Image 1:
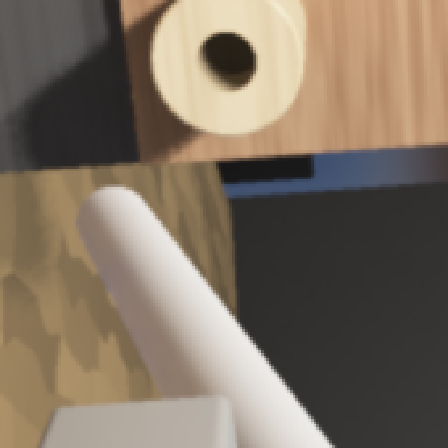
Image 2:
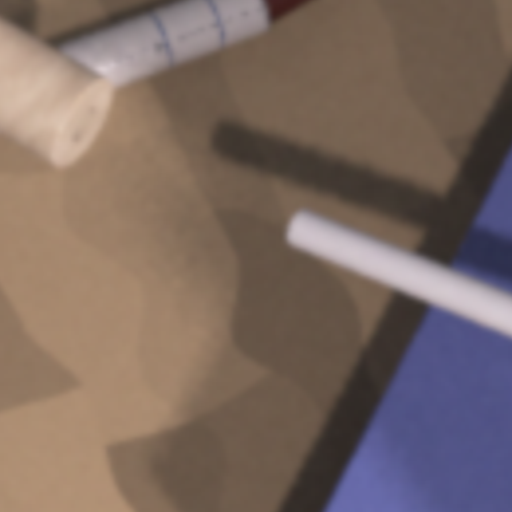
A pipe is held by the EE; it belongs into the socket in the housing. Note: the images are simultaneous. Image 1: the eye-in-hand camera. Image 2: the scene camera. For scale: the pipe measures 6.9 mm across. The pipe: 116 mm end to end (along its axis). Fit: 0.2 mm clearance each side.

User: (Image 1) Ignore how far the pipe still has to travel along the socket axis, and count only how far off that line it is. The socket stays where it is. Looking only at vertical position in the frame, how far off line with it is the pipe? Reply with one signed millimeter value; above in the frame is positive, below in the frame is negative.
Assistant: -9.3 mm
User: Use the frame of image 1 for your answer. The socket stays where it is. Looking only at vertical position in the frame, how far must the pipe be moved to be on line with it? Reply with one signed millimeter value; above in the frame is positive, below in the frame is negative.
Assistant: +9.3 mm
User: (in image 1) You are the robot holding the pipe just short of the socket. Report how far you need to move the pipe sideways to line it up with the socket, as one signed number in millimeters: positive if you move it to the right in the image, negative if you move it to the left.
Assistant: +8.7 mm
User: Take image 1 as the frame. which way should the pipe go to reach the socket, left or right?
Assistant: right
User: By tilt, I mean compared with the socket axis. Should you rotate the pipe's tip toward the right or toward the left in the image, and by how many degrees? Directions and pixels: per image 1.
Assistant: Toward the right, 15.8°
